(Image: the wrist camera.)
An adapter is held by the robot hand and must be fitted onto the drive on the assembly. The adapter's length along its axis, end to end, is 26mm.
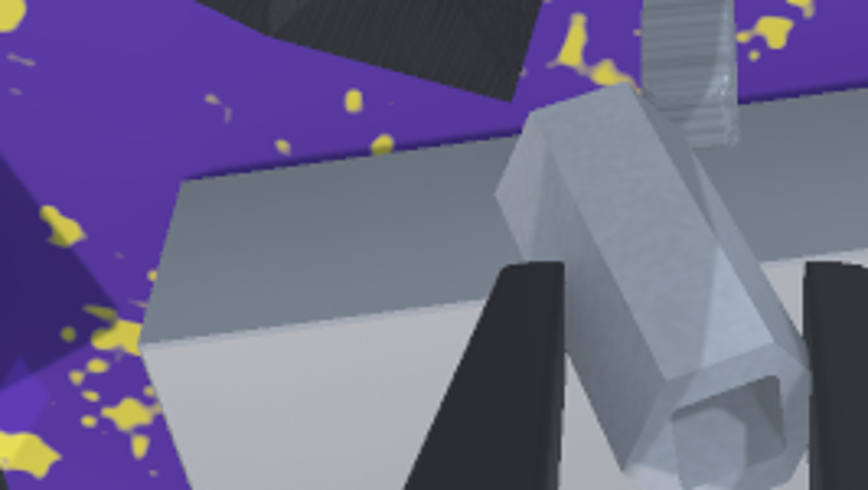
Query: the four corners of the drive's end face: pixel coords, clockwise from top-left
(648, 96), (724, 89), (731, 149), (657, 155)
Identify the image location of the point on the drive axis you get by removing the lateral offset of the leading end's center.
(691, 164)
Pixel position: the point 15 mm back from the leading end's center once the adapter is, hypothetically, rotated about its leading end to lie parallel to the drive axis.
(579, 320)
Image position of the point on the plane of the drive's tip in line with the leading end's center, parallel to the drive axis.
(589, 117)
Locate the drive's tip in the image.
(690, 122)
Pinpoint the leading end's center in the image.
(587, 159)
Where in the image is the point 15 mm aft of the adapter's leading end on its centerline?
(664, 307)
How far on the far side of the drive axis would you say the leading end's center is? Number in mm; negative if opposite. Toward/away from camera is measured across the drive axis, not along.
-0.3
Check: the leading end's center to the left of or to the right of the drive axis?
left
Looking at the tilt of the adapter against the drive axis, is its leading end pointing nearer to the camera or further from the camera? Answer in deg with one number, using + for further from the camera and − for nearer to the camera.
+1
